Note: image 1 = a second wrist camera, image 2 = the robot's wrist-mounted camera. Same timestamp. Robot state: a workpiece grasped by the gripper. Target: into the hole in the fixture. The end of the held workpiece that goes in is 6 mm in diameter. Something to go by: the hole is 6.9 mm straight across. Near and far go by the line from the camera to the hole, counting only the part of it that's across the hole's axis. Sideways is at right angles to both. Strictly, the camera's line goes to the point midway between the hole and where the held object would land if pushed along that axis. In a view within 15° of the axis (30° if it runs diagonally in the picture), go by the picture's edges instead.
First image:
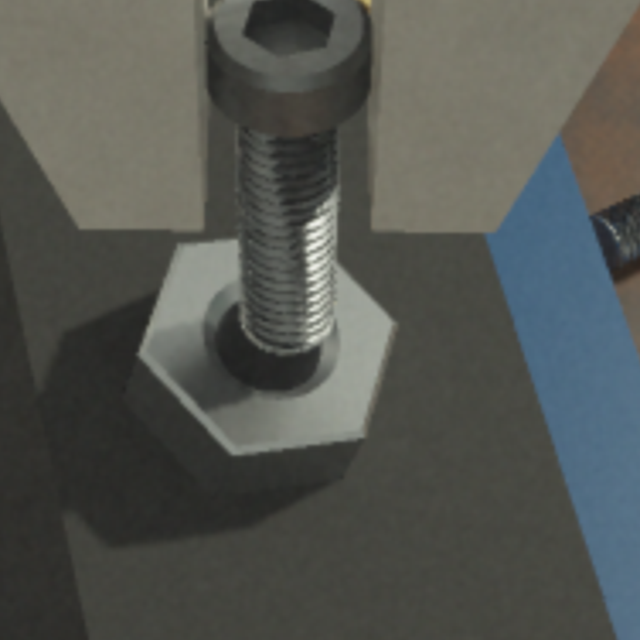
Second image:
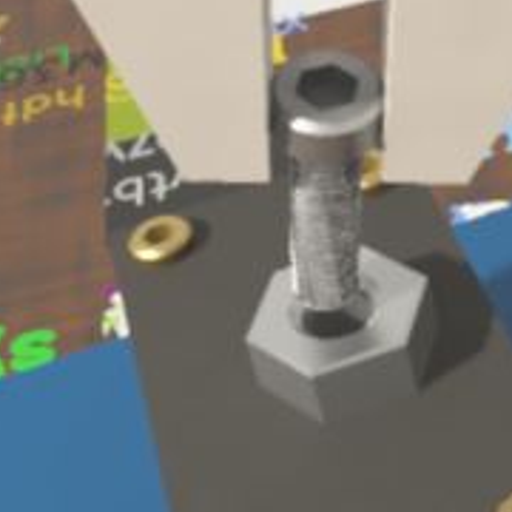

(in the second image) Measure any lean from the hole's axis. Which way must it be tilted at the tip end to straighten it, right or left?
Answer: right
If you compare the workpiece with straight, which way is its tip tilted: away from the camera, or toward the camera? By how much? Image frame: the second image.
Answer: Away from the camera, 13 degrees
